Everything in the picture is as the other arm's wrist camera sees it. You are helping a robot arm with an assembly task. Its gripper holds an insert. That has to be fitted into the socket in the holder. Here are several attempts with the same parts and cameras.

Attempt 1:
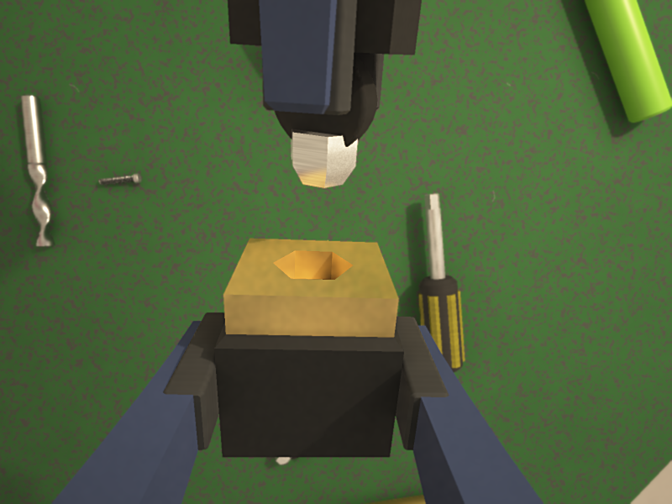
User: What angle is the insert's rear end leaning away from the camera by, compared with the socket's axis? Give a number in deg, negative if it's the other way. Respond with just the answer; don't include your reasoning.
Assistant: -5
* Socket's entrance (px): (313, 264)

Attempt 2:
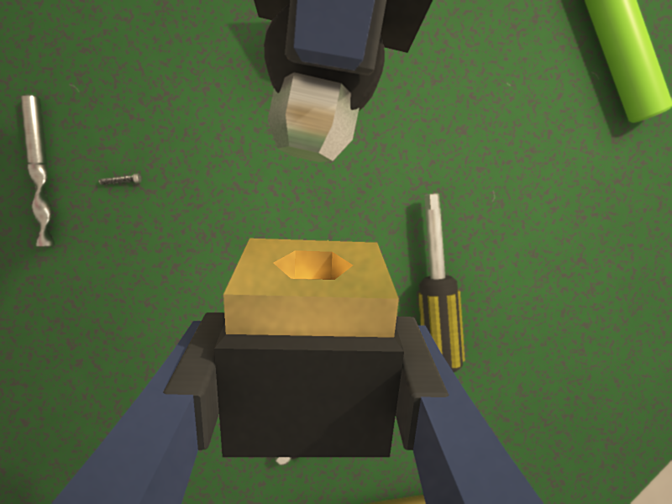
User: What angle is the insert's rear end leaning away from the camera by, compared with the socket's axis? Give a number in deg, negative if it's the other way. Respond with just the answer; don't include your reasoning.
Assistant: 19
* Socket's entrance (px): (313, 264)

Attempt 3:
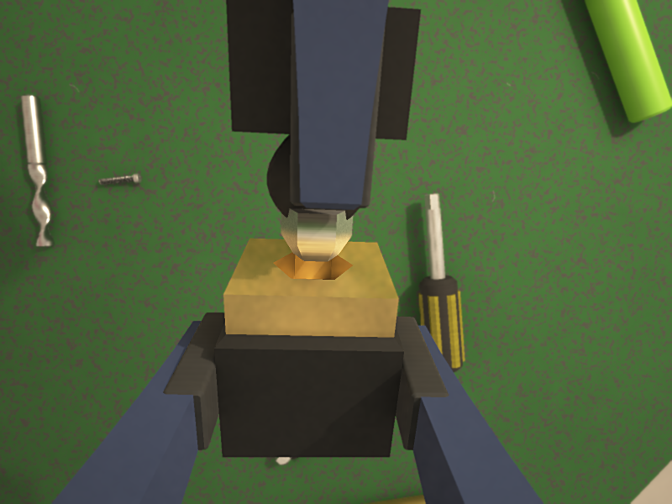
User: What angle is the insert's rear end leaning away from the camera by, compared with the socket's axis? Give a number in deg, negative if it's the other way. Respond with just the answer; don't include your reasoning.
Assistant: 0
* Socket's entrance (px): (313, 264)

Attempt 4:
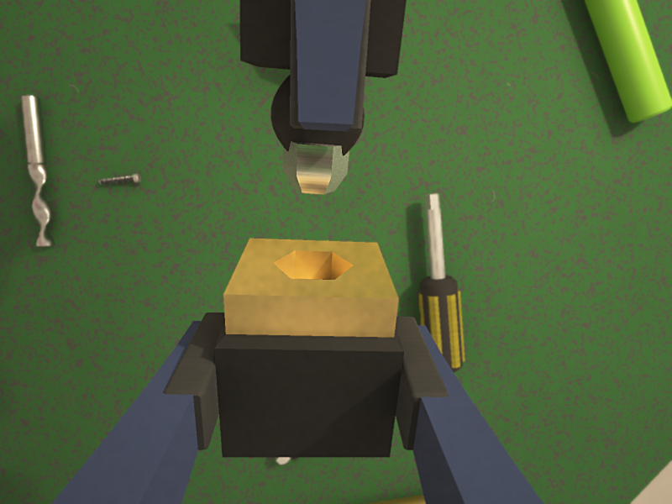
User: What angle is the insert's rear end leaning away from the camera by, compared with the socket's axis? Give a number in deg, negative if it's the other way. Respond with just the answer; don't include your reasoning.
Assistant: 0
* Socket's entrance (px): (313, 264)

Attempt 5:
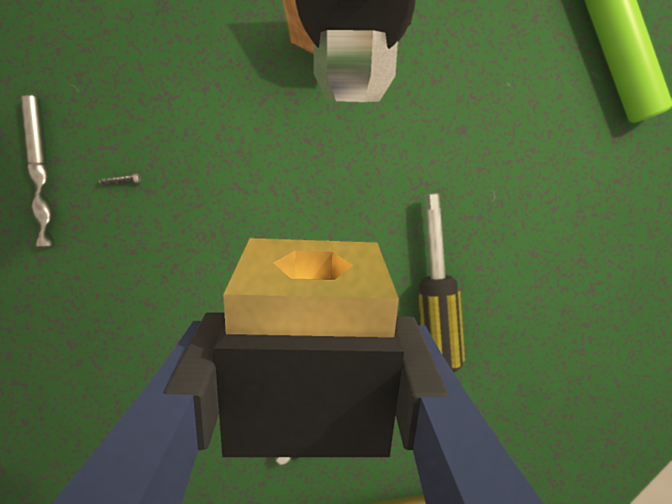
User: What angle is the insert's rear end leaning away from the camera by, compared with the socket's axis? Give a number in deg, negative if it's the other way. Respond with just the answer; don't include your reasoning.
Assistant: -1
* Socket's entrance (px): (313, 264)

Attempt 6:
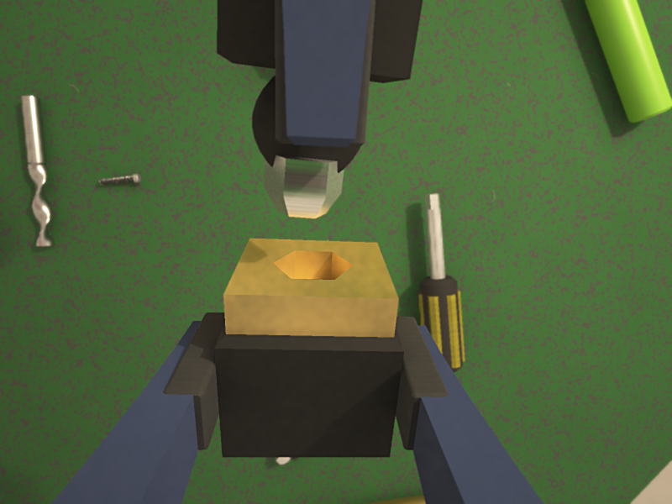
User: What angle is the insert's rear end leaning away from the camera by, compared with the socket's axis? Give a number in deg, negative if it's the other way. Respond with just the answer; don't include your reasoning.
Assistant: 1
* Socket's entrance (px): (313, 264)

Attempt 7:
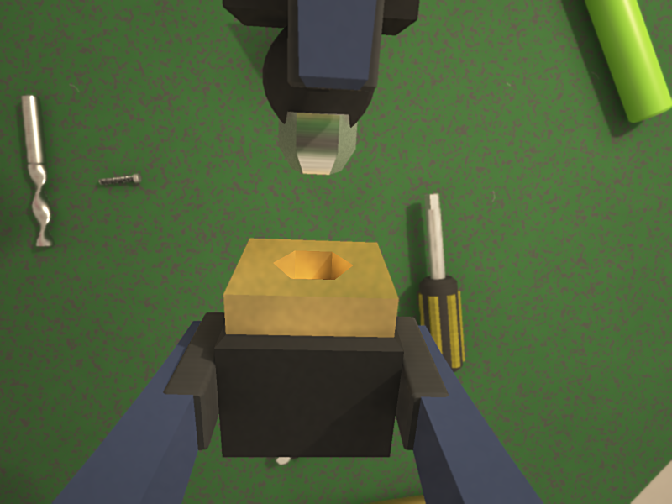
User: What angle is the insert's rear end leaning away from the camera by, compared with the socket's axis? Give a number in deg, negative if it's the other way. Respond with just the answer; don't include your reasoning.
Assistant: 0
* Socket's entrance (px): (313, 264)

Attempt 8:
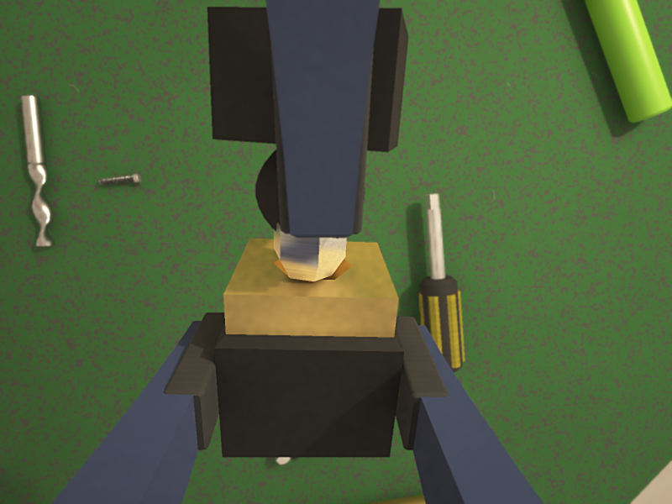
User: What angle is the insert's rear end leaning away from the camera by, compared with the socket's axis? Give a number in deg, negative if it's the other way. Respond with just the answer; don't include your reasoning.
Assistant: 3
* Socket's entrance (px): (313, 264)
